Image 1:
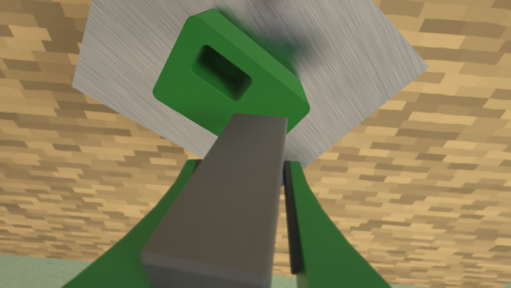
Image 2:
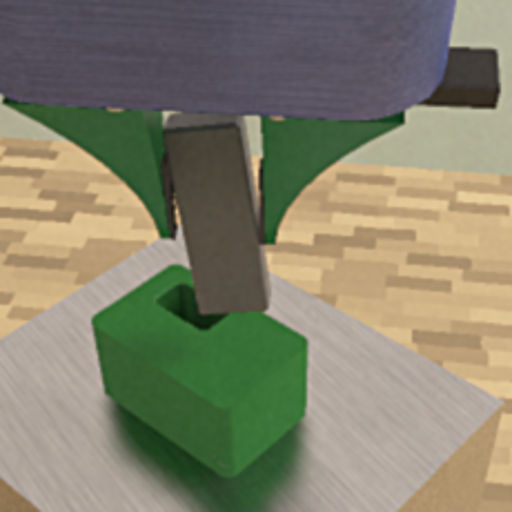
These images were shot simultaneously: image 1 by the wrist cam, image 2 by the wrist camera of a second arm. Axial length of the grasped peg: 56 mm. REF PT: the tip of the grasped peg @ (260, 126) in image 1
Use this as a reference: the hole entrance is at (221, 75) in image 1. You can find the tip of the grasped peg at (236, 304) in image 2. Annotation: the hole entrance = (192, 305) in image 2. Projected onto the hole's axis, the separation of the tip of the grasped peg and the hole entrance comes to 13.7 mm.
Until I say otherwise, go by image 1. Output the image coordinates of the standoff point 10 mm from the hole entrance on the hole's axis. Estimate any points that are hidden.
(216, 84)
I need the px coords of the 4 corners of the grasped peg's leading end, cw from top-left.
(236, 114), (285, 118), (283, 138), (237, 134)
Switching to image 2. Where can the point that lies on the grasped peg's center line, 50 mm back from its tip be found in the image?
(206, 139)
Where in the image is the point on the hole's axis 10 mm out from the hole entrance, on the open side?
(189, 280)
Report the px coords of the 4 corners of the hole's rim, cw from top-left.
(152, 300), (180, 280), (232, 311), (203, 332)
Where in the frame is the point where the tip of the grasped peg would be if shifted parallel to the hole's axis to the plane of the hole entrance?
(237, 340)
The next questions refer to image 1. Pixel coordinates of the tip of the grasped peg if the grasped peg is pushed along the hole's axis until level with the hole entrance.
(260, 109)
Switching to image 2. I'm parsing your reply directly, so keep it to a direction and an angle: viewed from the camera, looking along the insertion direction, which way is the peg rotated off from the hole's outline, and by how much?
counterclockwise 36.9°
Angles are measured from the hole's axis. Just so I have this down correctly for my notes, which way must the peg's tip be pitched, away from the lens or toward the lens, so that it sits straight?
Away
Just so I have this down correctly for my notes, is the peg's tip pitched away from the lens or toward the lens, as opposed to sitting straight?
Toward
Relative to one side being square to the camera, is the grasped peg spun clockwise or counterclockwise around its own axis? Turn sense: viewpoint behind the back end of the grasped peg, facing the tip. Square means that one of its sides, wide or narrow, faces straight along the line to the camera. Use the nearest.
Clockwise
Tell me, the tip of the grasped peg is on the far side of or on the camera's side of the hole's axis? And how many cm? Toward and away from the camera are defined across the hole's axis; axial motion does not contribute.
Camera's side, 1.65 cm
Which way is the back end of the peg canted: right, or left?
It's canted left.
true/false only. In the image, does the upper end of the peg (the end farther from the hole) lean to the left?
true
